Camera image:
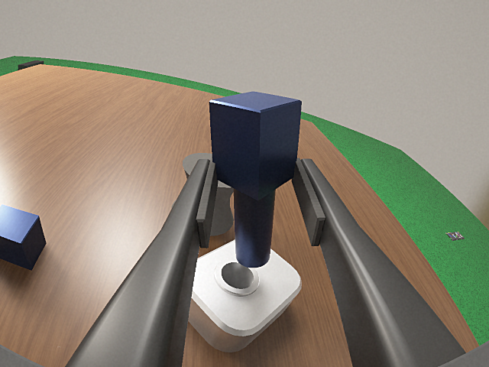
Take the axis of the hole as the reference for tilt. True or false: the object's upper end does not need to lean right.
false
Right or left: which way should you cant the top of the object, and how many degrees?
Right, 16 degrees
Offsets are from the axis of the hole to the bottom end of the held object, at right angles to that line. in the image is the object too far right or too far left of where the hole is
too far right
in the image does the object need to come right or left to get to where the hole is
left
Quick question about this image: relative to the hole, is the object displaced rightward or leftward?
It's displaced rightward.
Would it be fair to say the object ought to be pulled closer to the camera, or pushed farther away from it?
pulled
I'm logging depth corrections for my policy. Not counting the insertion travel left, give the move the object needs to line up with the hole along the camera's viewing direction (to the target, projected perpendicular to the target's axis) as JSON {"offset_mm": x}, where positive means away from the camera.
{"offset_mm": -5}
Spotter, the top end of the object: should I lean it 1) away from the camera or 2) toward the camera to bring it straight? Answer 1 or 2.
1
